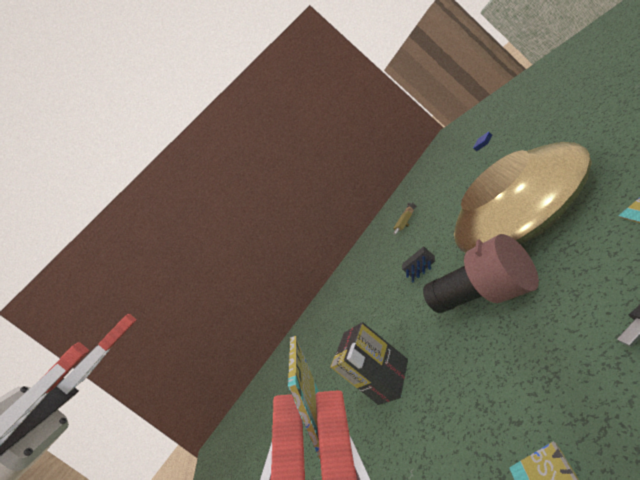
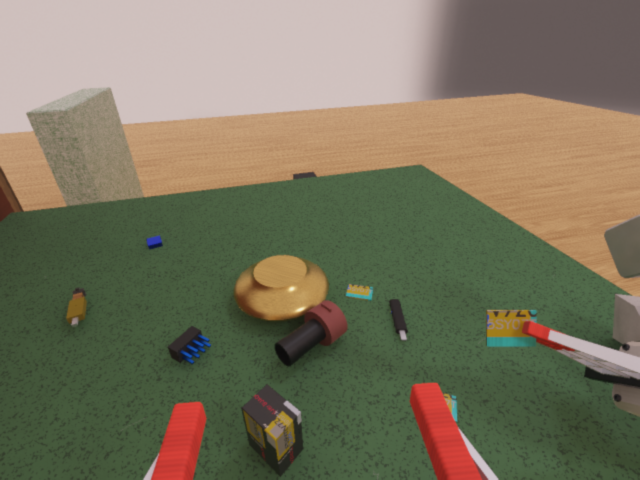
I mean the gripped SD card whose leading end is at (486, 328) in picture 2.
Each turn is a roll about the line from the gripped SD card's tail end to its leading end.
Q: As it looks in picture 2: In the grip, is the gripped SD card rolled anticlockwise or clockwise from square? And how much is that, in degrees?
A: Clockwise, 17.9 degrees
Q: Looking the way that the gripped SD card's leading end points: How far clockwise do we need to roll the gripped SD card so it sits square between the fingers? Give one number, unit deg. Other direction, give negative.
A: 17.9
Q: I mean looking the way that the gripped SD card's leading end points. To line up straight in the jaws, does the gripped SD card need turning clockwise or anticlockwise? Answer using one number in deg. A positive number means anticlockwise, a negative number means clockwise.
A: -17.9
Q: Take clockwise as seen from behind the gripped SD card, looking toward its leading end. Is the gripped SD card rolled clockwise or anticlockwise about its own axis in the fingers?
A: Anticlockwise
